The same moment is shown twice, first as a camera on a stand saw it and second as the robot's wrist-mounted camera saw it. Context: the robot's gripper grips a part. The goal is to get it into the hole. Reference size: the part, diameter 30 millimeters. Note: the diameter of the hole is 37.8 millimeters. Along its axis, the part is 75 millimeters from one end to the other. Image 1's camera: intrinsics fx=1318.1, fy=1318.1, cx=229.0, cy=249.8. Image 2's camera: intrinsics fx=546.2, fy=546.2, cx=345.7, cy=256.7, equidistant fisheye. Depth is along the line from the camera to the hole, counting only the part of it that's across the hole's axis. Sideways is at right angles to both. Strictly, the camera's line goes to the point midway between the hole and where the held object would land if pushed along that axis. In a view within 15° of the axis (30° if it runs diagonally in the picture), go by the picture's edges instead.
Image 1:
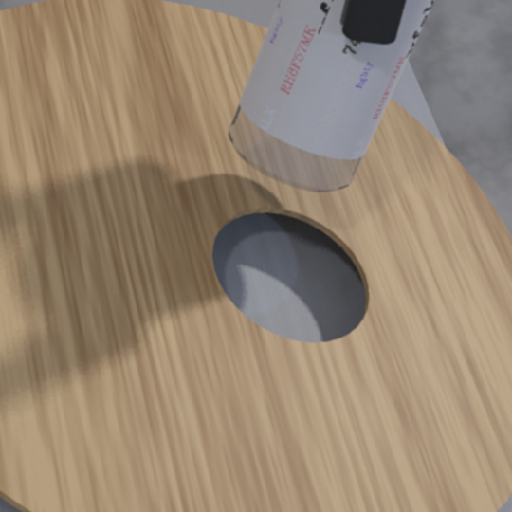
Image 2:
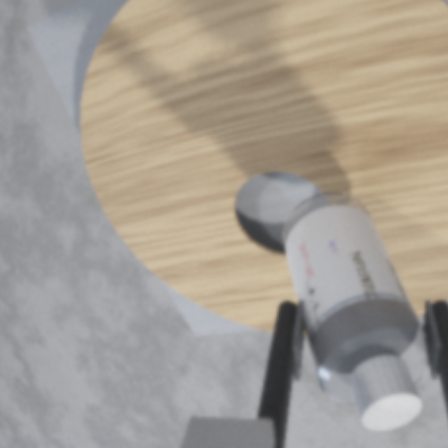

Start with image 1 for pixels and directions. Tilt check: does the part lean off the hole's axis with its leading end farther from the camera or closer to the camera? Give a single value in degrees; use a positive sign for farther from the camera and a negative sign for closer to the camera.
-20
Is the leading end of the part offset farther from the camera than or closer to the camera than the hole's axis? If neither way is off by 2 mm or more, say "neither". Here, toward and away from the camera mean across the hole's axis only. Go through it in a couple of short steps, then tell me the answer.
Image 1: leading end at [287, 162], hole at [292, 272]
Image 2: leading end at [326, 227], hole at [282, 216]
Let g be the gap along the axis, d the offset away from image 1's camera, and s the offset to the right in image 1
s ≈ -13.5 mm
In image 1 it looks 20.4 mm out along the axis: 0.71 g + 0.7 d + 0.02 s = 20.4
In image 2 it looks 14.9 mm across the axis (right is positive): 1.0 d = 14.9
Solving: g = 14.4 mm, d = 14.9 mm
Answer: Farther
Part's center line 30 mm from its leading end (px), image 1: [338, 41]
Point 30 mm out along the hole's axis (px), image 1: [346, 185]
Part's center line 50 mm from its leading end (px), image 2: [365, 336]
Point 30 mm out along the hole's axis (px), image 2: [262, 268]
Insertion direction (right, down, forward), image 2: [0.13, -0.63, 0.77]
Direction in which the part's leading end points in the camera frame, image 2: [-0.23, -0.63, 0.74]
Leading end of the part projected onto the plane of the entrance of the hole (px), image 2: [332, 203]
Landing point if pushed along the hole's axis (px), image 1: [264, 203]
